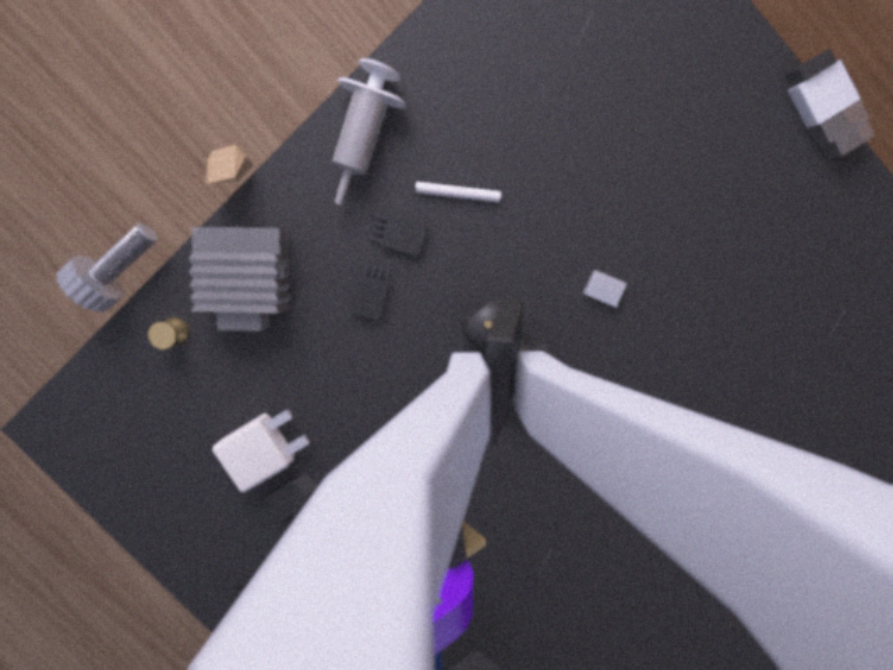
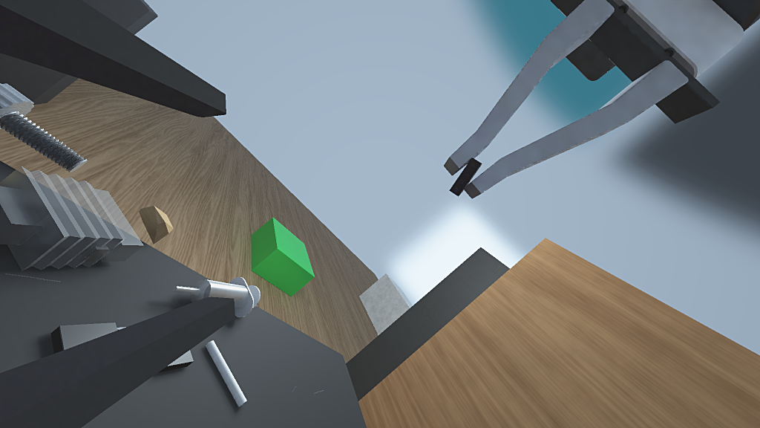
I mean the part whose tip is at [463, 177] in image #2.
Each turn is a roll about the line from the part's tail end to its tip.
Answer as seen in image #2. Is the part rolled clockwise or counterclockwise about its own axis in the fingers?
counterclockwise

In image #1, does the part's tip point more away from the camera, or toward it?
away

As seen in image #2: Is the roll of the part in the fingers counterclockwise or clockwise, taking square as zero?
counterclockwise

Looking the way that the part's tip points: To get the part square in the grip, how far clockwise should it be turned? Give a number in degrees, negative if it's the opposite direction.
-16.5

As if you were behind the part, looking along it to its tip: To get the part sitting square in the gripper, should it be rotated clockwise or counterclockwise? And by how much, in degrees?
16.5 deg counterclockwise
